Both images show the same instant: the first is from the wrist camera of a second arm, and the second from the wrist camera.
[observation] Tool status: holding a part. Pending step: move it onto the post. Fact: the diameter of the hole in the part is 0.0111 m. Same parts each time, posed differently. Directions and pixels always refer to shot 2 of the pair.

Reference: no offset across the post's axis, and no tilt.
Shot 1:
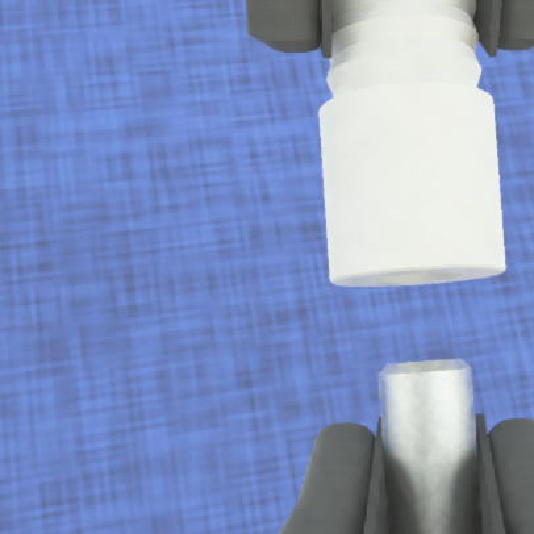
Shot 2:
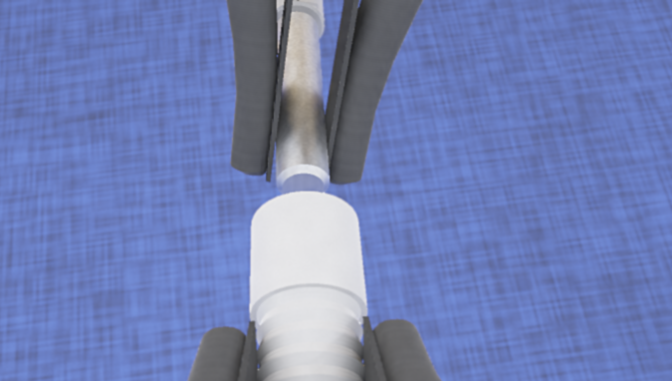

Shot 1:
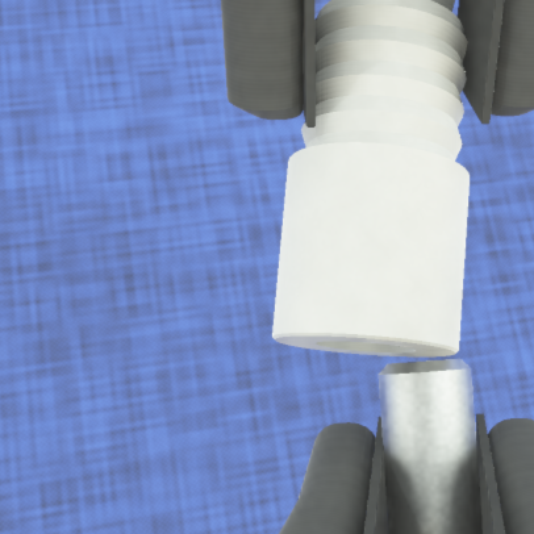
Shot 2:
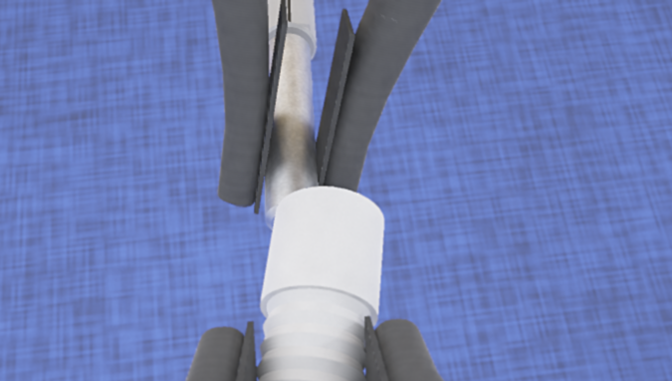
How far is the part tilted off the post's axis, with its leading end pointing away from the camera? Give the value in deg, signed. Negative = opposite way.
-3.4
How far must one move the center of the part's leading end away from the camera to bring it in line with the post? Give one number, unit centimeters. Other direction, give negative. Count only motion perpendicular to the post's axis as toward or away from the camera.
0.4
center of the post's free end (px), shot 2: (292, 223)

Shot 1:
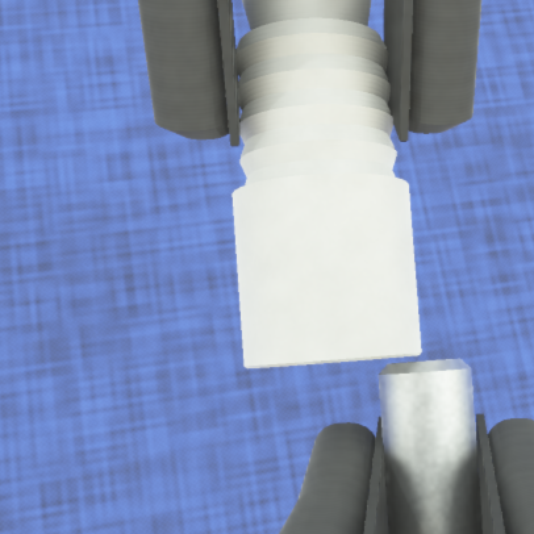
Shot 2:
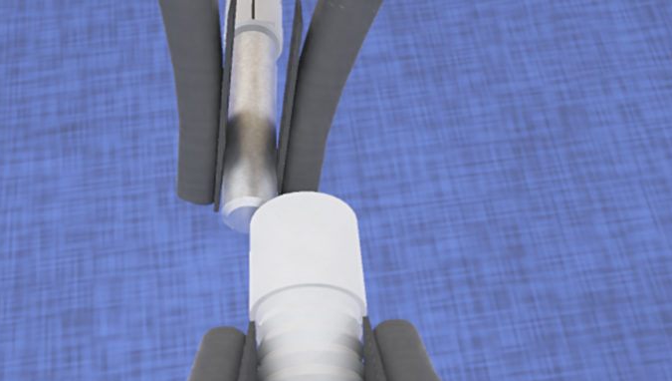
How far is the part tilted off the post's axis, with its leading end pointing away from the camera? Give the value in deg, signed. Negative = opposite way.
0.4
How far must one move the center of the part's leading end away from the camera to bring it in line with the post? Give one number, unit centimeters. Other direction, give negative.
-0.1
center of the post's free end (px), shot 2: (249, 219)

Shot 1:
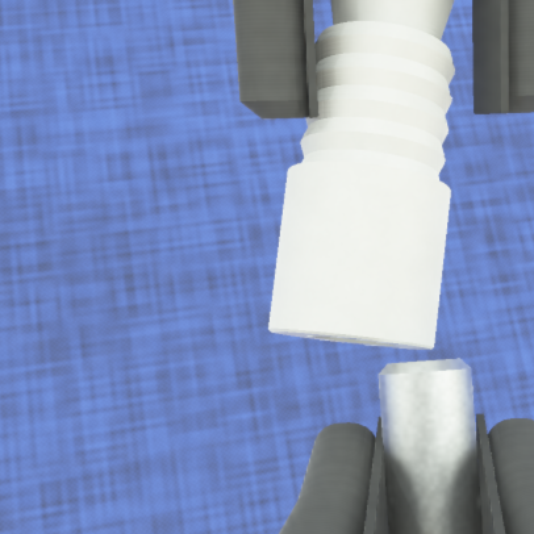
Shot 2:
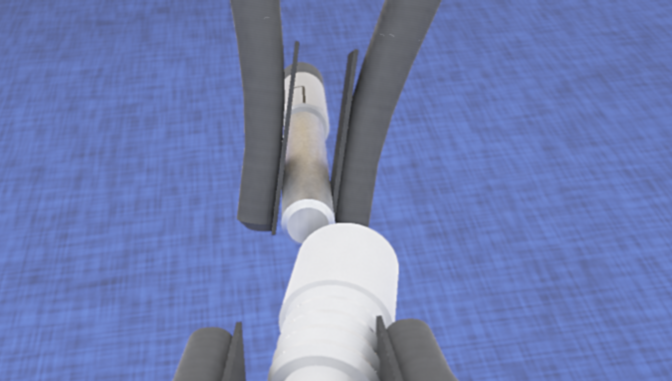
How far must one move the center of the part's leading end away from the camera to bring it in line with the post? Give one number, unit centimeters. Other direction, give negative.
-0.8
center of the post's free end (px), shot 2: (308, 226)

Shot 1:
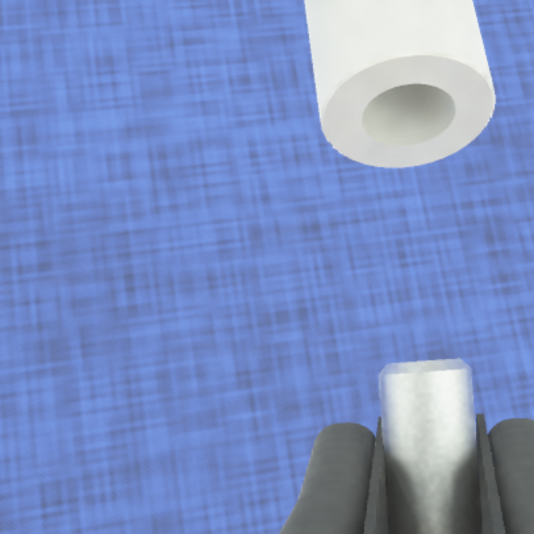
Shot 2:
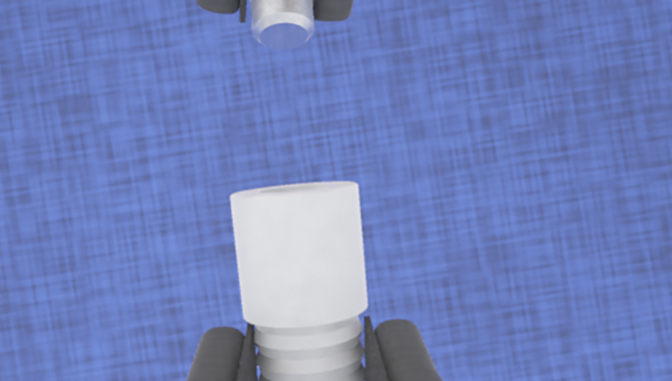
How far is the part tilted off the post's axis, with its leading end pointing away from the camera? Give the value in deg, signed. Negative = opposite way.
-23.8
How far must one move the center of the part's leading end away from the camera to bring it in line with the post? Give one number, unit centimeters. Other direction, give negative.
0.1
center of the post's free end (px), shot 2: (283, 36)
